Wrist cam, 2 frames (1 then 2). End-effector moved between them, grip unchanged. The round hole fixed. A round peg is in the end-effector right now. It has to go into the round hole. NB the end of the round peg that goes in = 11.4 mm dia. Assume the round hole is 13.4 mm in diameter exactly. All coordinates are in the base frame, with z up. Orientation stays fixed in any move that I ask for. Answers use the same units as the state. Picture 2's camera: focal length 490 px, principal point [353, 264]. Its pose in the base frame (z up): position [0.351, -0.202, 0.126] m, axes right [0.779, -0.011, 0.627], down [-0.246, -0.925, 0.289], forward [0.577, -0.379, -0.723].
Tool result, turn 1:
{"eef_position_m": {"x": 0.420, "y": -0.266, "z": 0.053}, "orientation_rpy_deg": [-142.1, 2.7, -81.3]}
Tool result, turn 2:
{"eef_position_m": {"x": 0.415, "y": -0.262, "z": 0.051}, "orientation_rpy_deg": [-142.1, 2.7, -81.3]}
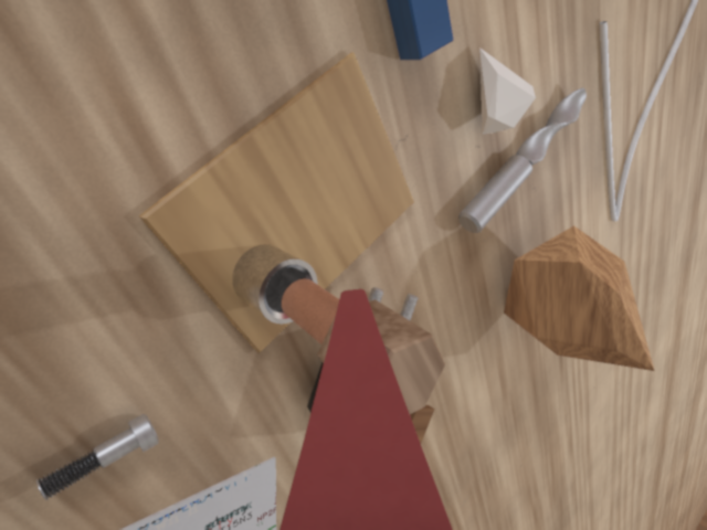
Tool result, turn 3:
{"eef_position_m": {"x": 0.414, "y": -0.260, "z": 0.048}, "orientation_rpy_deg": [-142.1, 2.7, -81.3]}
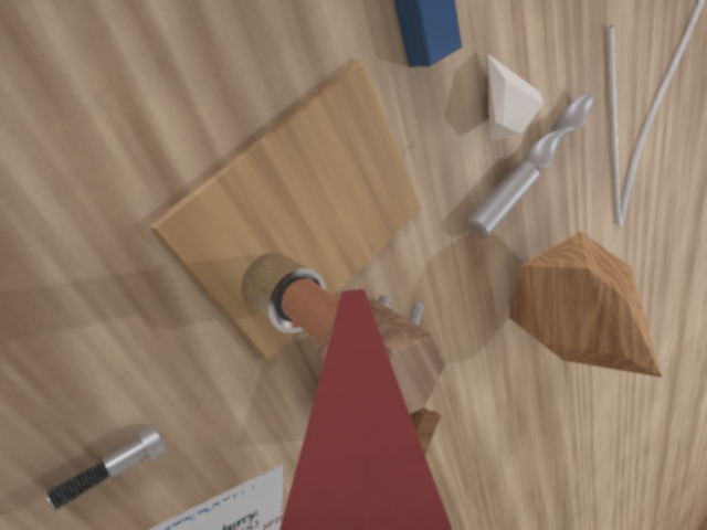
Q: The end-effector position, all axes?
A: {"x": 0.414, "y": -0.260, "z": 0.048}

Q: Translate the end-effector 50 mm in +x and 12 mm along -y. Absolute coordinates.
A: {"x": 0.464, "y": -0.272, "z": 0.048}
